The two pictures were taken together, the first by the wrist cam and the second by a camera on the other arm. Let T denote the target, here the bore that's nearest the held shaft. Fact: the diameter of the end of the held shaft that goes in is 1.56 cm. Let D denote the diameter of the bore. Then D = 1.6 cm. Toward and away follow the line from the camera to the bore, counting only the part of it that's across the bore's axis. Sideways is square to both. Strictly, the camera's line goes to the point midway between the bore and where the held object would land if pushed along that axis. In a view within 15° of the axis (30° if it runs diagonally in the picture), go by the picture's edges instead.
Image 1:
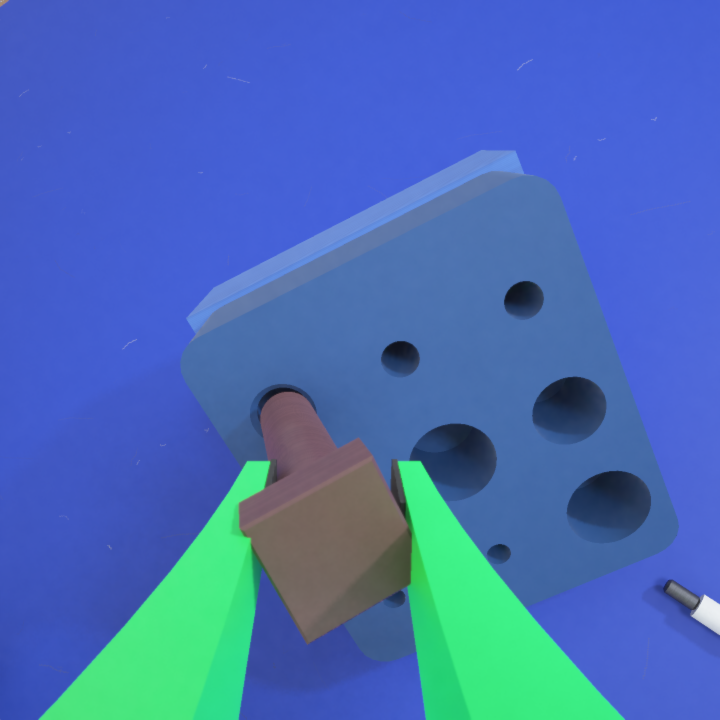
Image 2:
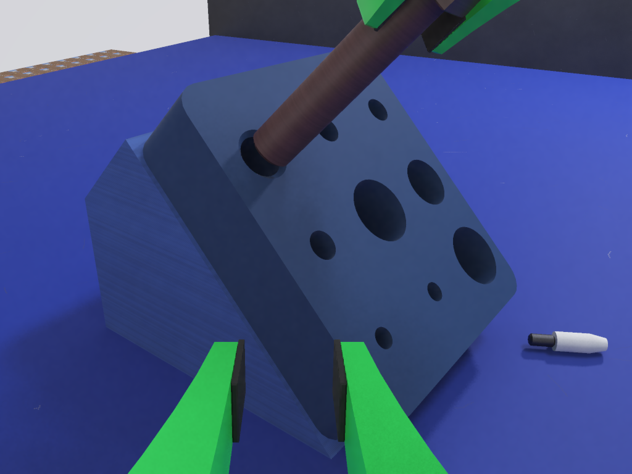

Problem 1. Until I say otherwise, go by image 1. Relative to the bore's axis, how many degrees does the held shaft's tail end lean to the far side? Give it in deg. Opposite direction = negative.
-13
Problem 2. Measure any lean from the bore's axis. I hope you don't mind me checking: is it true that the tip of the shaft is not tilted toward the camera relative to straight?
Yes
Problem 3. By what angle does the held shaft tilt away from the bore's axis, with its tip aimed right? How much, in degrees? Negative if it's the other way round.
-8
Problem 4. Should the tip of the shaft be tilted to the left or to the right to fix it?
The tip should be tilted to the right.
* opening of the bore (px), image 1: (283, 414)
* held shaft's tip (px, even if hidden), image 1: (287, 417)
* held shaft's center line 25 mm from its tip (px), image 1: (296, 441)
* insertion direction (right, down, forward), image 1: [-0.03, -0.34, 0.94]
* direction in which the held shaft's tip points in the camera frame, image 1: [-0.21, -0.15, 0.97]
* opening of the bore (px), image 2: (263, 153)
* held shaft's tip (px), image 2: (268, 151)
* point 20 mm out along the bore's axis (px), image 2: (295, 122)
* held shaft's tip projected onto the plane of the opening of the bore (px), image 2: (266, 154)
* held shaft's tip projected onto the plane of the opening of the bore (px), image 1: (287, 414)
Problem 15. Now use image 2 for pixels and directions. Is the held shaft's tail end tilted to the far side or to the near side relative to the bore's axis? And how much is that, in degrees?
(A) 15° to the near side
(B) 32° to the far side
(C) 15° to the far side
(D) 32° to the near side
C
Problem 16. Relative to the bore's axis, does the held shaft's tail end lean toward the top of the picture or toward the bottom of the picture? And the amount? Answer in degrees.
1° up
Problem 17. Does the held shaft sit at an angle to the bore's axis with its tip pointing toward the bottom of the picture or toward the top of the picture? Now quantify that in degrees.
1° down
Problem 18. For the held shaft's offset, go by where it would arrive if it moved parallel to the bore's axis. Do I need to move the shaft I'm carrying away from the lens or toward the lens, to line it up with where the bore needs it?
I need to move it toward the lens.
